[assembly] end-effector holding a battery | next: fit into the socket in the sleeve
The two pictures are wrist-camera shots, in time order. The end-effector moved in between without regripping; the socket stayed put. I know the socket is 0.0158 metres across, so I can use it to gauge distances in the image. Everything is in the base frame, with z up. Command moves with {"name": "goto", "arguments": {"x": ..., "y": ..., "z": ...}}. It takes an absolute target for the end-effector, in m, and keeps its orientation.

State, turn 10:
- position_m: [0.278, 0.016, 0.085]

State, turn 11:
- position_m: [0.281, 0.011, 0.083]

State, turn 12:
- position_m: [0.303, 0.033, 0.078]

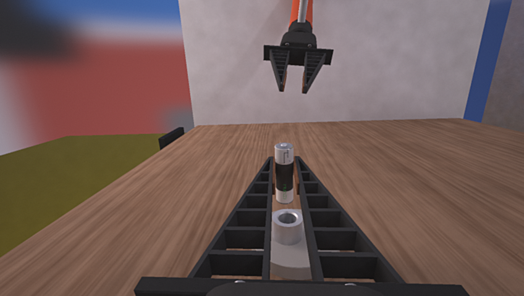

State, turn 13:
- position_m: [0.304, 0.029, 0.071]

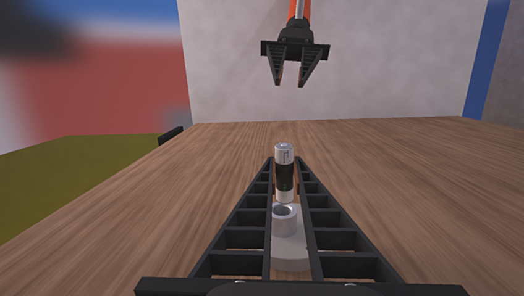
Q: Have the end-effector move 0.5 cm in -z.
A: {"name": "goto", "arguments": {"x": 0.304, "y": 0.029, "z": 0.066}}

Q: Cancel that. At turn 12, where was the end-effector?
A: [0.303, 0.033, 0.078]
